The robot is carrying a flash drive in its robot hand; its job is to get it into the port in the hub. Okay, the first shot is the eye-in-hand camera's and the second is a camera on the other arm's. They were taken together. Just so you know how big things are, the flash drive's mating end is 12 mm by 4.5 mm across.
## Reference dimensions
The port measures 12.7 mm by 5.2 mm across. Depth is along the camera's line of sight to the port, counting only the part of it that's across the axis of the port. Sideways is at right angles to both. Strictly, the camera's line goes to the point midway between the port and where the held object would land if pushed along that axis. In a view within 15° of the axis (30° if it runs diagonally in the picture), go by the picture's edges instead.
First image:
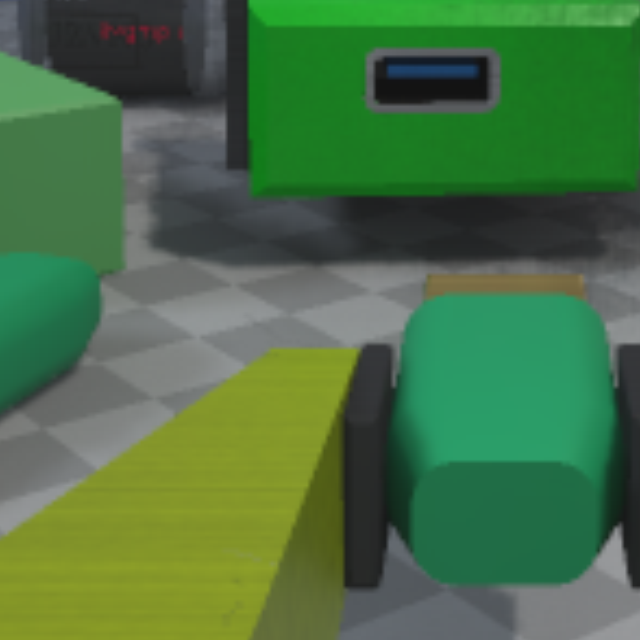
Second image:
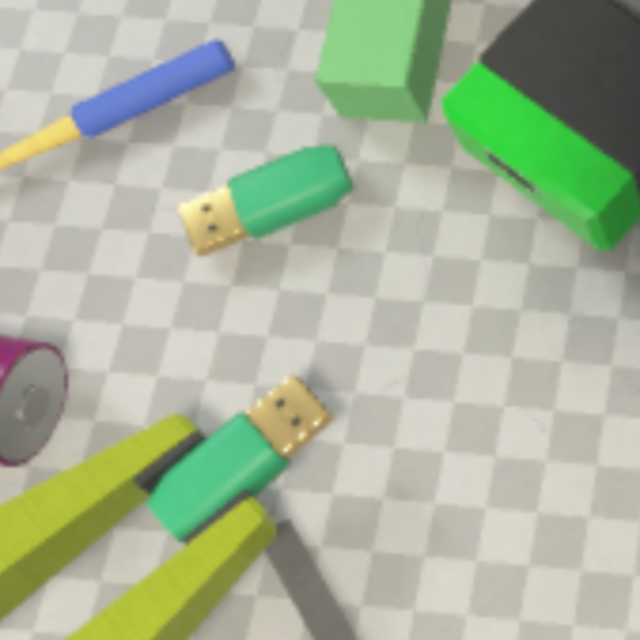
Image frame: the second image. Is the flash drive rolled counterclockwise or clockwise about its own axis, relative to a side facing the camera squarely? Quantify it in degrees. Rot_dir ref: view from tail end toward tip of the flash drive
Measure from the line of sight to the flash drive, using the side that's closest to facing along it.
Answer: Unclear from this view: probably between 8° counterclockwise and 38° counterclockwise. A closer look or another angle would help.
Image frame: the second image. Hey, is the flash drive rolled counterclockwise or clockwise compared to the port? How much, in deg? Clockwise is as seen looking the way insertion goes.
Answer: Counterclockwise, 1°
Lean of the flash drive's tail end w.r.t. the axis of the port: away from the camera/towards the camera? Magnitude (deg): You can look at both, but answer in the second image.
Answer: Away, 3°
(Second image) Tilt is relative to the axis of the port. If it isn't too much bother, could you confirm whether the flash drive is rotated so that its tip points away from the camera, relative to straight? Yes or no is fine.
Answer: No
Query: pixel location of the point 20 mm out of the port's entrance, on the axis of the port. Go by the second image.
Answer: [447, 242]
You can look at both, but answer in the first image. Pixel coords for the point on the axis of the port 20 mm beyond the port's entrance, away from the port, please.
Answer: [451, 126]
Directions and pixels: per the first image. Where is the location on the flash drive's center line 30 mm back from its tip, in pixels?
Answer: [505, 476]
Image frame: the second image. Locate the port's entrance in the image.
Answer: [511, 172]
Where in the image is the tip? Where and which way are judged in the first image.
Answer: [505, 301]
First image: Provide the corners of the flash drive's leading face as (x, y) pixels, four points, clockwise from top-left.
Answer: [426, 273], [583, 273], [583, 329], [426, 329]
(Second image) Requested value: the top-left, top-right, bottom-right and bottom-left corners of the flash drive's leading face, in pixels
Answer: [293, 372], [300, 378], [336, 419], [329, 413]
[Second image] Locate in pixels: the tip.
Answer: [314, 395]
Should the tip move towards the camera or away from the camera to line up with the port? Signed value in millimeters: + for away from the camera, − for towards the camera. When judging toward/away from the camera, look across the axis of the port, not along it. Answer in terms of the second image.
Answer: -3.0
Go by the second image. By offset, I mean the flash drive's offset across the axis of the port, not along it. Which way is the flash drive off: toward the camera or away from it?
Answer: Away from the camera, 3.0 mm.
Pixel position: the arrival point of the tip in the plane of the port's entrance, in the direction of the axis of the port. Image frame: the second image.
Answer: [514, 179]
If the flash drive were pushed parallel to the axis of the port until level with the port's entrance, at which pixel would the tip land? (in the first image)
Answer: [432, 109]
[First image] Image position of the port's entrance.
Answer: [432, 80]
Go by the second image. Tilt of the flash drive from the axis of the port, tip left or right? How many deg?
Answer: Right, 7°
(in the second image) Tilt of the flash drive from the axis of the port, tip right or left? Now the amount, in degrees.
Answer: Right, 7°
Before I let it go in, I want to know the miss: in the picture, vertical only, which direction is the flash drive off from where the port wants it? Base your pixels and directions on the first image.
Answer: Down
